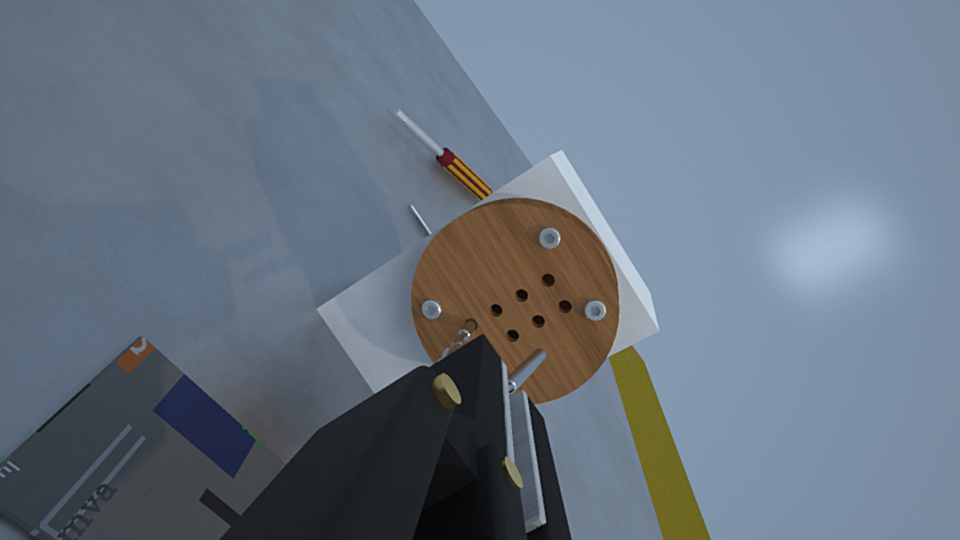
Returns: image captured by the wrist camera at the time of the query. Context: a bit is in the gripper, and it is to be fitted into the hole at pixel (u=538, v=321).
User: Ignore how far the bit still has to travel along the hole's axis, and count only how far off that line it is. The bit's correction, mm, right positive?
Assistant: -3.7 mm

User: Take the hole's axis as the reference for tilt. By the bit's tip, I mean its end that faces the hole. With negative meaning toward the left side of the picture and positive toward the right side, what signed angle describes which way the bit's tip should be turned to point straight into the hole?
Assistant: -12°

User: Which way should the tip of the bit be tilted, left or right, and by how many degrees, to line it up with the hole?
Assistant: Left, 12 degrees

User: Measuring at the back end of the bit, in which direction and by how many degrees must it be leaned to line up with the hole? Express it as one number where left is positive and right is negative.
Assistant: -12°
